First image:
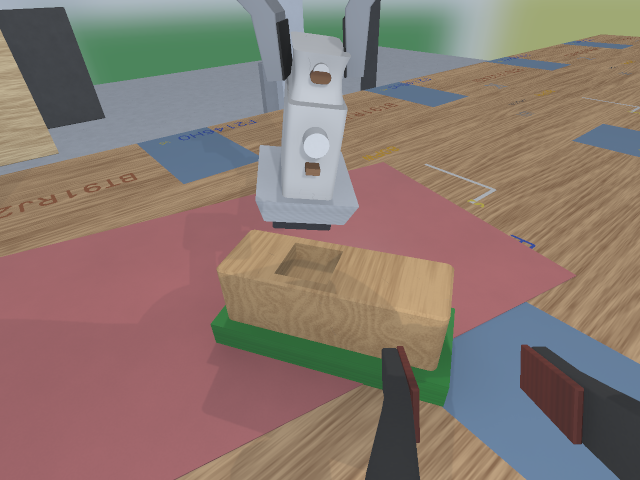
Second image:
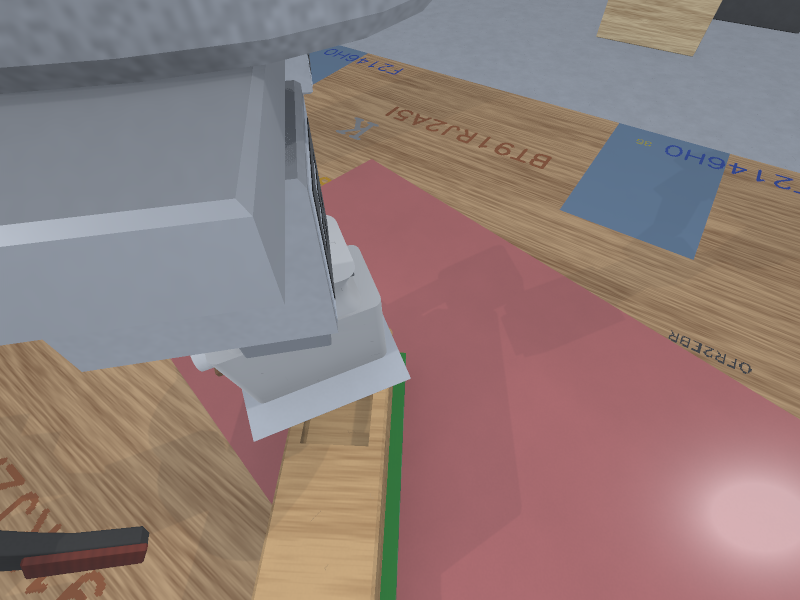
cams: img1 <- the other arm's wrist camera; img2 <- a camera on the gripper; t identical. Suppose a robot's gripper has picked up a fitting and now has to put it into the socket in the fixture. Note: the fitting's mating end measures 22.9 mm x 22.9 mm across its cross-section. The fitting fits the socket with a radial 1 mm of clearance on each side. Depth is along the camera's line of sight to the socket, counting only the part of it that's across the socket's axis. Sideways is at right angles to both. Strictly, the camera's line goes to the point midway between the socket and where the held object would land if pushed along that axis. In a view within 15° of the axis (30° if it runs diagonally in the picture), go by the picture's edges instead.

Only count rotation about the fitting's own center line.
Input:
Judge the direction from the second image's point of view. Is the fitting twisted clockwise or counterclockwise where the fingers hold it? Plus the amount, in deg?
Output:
counterclockwise, 11.5 degrees
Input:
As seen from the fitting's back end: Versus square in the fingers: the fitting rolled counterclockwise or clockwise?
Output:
counterclockwise
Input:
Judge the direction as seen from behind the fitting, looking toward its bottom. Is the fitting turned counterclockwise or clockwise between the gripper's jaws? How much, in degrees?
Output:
counterclockwise, 11.5 degrees
